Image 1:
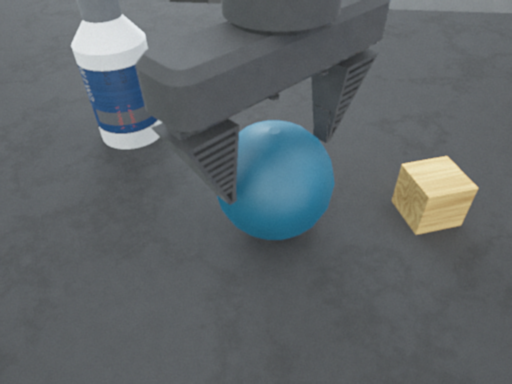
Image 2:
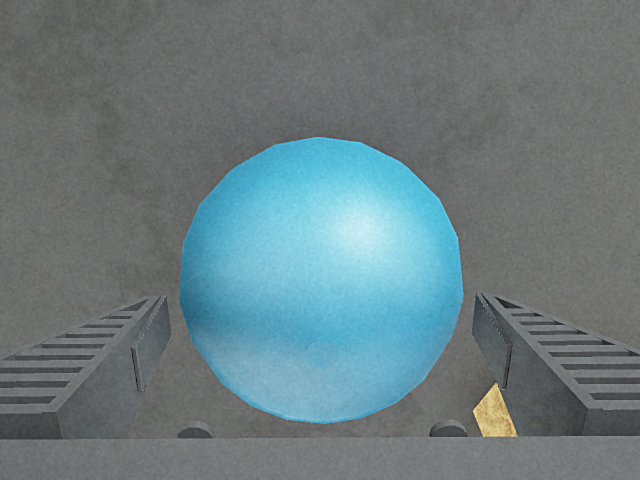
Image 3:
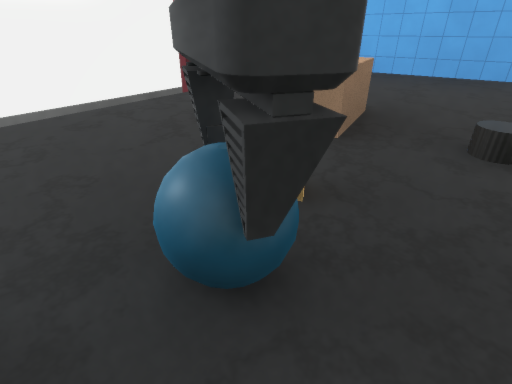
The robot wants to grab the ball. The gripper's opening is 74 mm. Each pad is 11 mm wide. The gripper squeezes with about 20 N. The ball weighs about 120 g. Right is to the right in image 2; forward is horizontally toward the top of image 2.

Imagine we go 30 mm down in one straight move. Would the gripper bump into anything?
Yes.
